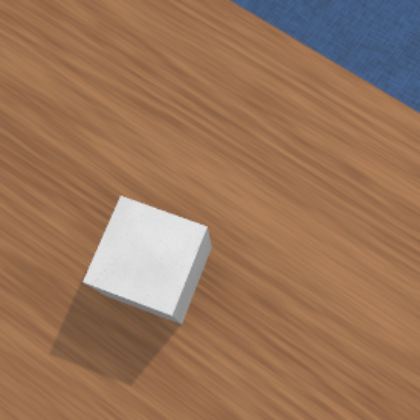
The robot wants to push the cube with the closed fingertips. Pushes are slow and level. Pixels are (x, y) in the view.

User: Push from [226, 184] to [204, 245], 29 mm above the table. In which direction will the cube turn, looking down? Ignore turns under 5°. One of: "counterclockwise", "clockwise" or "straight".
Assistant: clockwise

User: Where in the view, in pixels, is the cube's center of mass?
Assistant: [152, 263]
